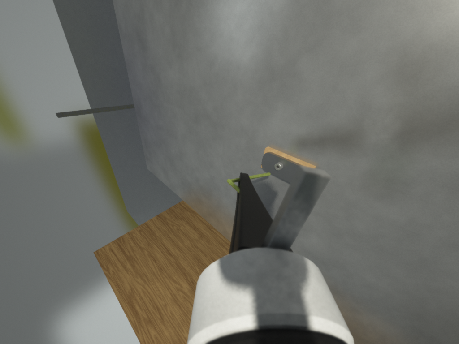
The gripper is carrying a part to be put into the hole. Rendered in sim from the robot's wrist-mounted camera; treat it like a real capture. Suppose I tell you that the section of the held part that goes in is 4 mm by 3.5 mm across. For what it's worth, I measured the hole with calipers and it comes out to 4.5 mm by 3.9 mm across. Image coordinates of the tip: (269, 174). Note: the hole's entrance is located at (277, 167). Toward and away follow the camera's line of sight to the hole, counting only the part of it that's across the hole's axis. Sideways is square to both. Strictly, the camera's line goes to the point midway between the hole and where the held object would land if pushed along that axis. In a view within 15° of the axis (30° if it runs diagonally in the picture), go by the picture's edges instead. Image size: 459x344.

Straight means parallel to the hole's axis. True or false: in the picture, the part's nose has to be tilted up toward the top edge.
True

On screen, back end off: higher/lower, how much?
Higher, 17°

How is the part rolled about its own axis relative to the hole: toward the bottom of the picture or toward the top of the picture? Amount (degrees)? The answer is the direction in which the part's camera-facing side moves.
Unclear from this view: probably between 59° up and 28° down. A closer look or another angle would help.

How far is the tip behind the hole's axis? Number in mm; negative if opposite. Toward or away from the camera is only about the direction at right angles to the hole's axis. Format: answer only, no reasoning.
8.7

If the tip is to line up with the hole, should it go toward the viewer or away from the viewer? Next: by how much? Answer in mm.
toward, 8.7 mm
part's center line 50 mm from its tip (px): (239, 179)
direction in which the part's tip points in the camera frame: [0.78, -0.11, 0.61]
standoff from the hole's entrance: 10.0 mm
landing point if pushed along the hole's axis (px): (273, 171)
